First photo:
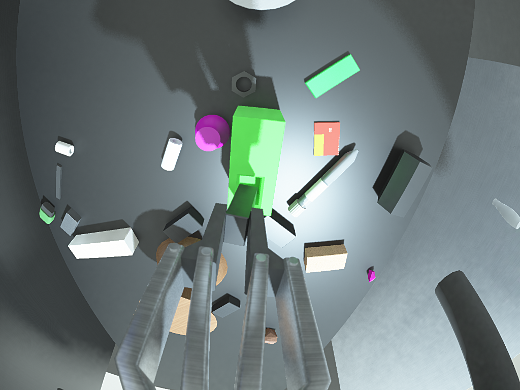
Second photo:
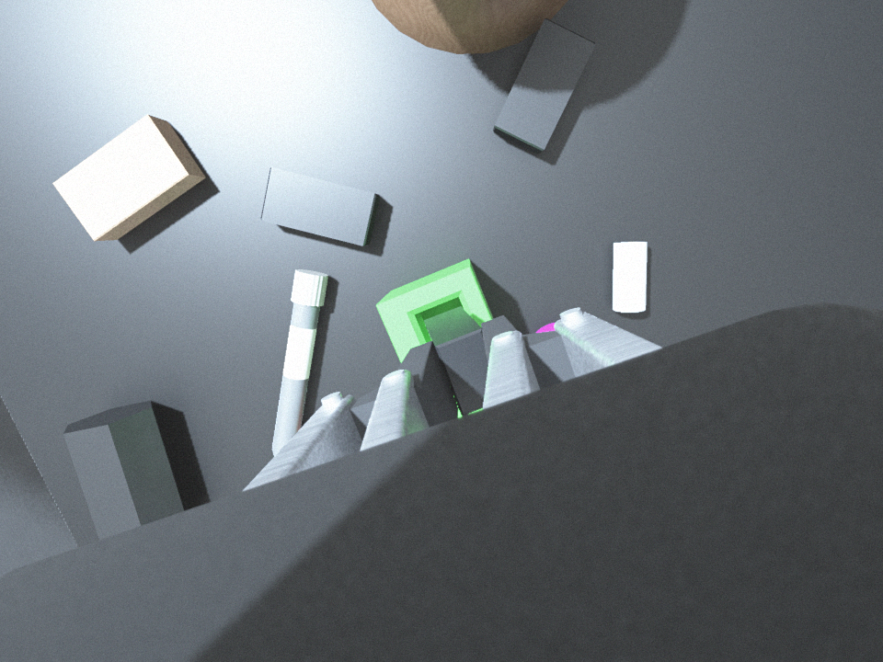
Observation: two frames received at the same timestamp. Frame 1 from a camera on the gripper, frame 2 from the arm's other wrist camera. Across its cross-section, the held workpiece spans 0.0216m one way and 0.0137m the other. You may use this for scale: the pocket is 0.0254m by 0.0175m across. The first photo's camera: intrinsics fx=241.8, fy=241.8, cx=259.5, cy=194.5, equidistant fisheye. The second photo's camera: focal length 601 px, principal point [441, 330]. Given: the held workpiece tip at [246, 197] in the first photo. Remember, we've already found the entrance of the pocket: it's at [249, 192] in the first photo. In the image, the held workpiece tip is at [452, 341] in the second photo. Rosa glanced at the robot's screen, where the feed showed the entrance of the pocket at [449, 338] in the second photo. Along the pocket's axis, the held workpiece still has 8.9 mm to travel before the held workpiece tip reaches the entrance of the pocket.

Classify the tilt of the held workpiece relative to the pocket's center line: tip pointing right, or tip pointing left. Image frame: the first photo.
right

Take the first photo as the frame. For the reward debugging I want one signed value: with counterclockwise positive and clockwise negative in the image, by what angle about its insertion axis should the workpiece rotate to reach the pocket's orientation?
2°

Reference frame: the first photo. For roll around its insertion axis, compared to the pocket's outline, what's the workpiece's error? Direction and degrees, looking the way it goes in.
Clockwise 2°

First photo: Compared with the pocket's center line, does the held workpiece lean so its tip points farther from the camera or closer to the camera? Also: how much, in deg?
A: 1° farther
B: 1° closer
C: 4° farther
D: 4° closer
C

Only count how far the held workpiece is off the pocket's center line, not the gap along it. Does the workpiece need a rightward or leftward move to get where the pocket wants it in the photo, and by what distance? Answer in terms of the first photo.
Rightward, 1.5 mm

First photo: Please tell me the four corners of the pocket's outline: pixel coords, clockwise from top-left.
[239, 176], [262, 178], [258, 206], [237, 204]

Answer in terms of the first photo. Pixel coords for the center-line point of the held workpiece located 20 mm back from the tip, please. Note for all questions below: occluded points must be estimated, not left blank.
[242, 211]

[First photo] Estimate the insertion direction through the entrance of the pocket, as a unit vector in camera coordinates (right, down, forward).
[-0.01, -0.51, 0.86]

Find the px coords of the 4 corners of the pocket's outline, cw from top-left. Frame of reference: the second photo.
[413, 315], [458, 297], [485, 361], [440, 378]

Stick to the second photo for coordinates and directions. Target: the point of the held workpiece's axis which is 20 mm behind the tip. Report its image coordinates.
[460, 354]

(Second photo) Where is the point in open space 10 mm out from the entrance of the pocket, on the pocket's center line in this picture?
[448, 344]

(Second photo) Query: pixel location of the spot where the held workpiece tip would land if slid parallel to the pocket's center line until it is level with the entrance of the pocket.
[453, 336]

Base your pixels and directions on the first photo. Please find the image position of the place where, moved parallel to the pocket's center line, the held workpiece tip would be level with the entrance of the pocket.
[247, 192]
